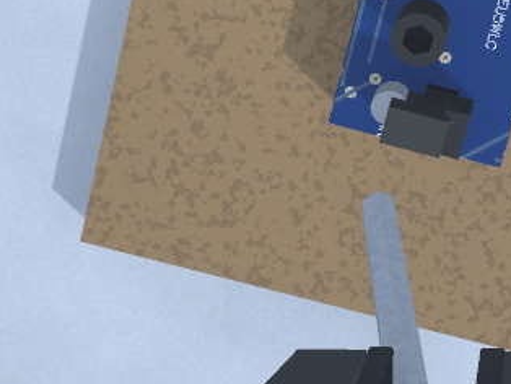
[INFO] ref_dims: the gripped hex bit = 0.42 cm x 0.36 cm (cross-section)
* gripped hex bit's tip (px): (377,205)
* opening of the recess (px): (417,39)
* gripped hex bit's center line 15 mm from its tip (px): (392,296)
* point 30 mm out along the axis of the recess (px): (382,142)
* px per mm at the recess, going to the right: 6.5
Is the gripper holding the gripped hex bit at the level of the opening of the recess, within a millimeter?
no
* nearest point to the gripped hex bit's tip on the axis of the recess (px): (375,162)
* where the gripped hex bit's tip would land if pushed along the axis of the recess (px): (419,74)
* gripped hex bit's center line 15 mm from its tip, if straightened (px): (350,291)
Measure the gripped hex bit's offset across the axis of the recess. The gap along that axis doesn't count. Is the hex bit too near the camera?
No
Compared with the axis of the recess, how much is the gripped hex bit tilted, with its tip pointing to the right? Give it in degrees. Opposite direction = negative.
-17
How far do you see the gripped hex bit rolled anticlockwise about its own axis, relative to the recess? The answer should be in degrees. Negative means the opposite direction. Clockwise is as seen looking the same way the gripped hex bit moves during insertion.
15
